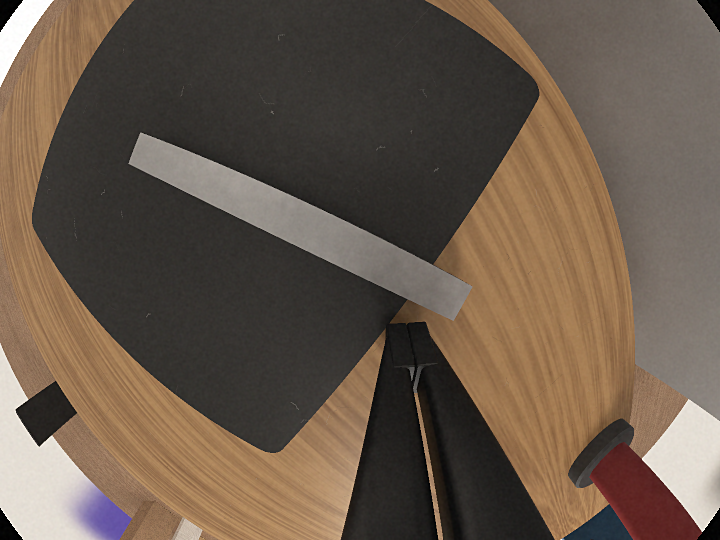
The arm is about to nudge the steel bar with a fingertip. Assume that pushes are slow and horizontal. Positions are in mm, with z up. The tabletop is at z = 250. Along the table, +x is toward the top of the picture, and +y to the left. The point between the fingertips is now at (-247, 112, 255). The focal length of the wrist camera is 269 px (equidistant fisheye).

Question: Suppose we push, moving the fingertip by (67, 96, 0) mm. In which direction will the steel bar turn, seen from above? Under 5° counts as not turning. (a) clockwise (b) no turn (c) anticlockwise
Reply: b

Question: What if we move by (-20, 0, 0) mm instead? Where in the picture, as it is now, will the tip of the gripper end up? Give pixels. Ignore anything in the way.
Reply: (402, 374)
